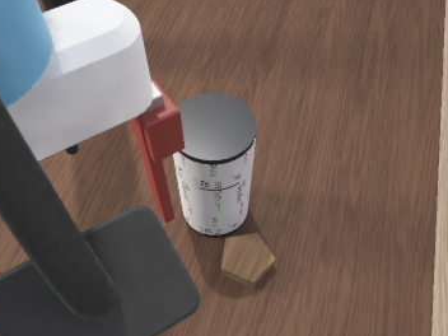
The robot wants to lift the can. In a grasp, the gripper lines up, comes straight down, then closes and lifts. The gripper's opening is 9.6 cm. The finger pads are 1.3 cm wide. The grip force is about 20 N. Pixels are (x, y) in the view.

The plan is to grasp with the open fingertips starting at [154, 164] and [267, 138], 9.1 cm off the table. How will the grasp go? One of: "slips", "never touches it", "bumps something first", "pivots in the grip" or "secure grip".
secure grip
